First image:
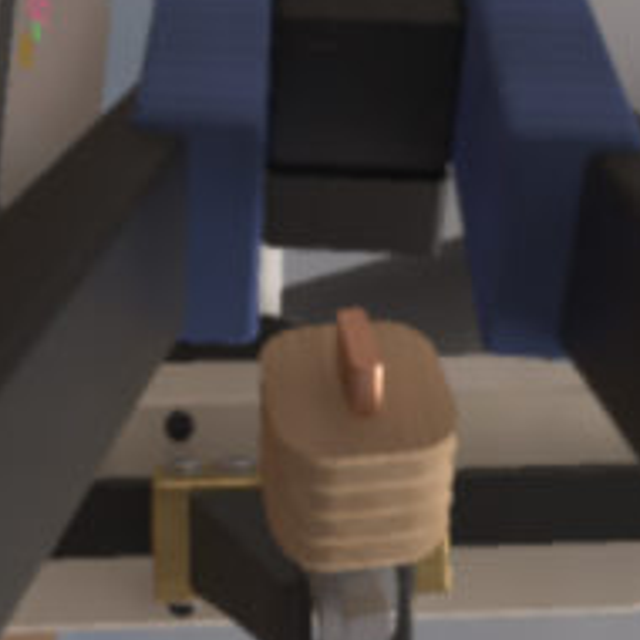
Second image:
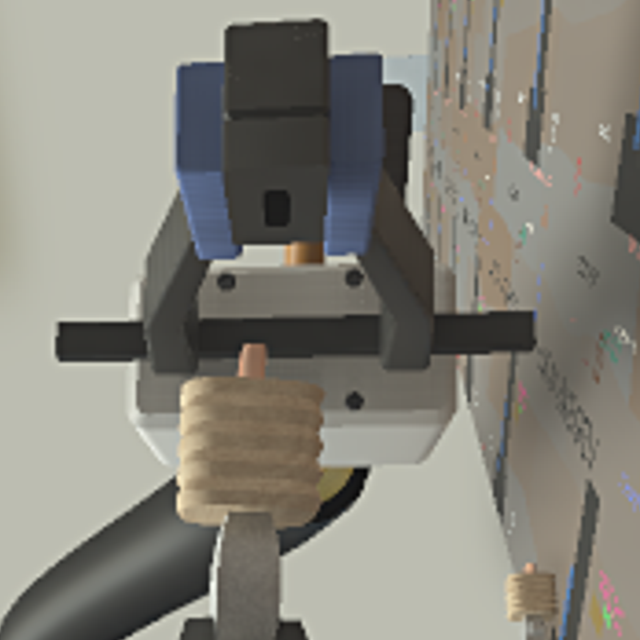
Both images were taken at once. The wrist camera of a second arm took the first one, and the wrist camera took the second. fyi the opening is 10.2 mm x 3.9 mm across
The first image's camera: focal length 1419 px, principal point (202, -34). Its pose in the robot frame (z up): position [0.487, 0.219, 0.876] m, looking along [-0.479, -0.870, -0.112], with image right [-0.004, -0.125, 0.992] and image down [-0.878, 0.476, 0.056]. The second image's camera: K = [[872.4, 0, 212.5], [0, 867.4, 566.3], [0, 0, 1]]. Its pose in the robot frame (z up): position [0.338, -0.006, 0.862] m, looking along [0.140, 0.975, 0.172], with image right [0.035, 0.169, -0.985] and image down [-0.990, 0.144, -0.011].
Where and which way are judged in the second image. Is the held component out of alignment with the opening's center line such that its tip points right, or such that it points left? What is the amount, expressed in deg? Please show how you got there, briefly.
Tip at (252, 354)
30 mm back along its center line: (244, 568)
If it were straight, that would be at (249, 567)
The difference has a component of 4.6 px left
At about 7.43 px/mm, that's 4.6 / 7.43 = 0.6 mm
Its back end leans asin(0.6 / 30) = 1° that way, so its tip points right
=> right, 1 deg
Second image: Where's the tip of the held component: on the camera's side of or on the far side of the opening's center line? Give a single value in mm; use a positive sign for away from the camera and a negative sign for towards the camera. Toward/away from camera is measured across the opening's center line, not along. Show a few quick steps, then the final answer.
Tip at (252, 354), opening at (276, 208)
Gap along the axis ≈ 26.0 mm
Pushed straight in, it lands at (254, 181)
Its miss has a component of 27.3 px towards the camera
Scale that way ≈ 3.83 px/mm
Offset = 27.3 / 3.83 = 7.1 mm
=> -7.1
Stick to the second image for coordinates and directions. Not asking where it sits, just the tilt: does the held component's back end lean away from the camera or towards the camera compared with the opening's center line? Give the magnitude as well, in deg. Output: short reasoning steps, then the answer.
If it were straight, the held component would be seen about 68° from end-on
It's seen about 70° from end-on
Its back end leans 70 - 68 = 2° away from the camera, so its tip points towards the camera
=> away, 2 deg
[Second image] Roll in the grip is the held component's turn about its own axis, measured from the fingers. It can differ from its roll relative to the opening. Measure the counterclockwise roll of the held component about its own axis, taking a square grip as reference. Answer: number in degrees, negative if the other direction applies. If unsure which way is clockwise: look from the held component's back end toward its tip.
-4
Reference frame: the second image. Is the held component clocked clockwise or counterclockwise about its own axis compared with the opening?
clockwise
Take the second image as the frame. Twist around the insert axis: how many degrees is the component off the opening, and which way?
10°, clockwise
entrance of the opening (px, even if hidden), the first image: (347, 174)
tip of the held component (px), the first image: (359, 337)
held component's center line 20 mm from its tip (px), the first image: (351, 481)
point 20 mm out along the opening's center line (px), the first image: (334, 342)
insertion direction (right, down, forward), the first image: [0.01, -0.88, -0.48]
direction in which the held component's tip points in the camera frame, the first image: [-0.01, -0.90, -0.44]
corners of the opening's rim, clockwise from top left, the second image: (262, 190), (289, 189), (290, 226), (265, 227)
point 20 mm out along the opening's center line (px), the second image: (275, 334)
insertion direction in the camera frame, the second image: [0.02, -0.99, 0.14]
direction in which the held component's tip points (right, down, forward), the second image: [0.04, -0.99, 0.10]
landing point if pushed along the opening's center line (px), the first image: (376, 128)
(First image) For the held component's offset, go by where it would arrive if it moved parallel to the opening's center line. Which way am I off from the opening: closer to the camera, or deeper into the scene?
Deeper into the scene.
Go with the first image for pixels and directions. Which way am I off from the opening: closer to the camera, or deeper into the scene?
Deeper into the scene.
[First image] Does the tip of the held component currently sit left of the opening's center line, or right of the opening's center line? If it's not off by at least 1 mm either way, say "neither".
right
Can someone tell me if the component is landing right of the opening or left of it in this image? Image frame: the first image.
It's landing right of it.
